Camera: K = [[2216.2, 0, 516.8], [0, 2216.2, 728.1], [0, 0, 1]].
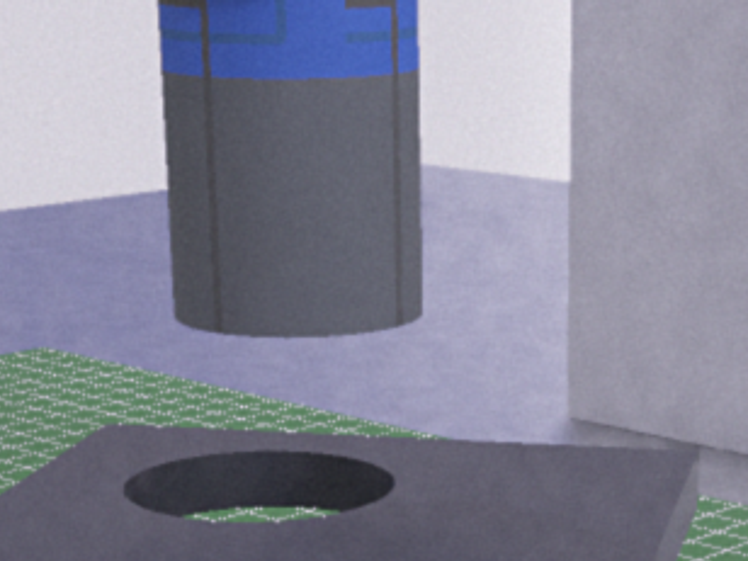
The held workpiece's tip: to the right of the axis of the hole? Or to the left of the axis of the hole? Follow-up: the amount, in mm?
right, 5 mm
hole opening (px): (259, 484)
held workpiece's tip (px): (299, 313)
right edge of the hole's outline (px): (395, 480)
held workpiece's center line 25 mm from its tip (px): (290, 61)
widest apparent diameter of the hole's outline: 272 px
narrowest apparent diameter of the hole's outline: 70 px
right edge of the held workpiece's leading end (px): (422, 311)
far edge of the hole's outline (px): (259, 450)
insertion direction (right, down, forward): [0.00, 0.93, 0.36]
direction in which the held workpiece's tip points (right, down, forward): [0.00, 0.93, 0.36]
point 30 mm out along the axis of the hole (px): (247, 197)
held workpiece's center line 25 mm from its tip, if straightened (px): (290, 61)
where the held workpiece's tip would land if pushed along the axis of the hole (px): (304, 485)
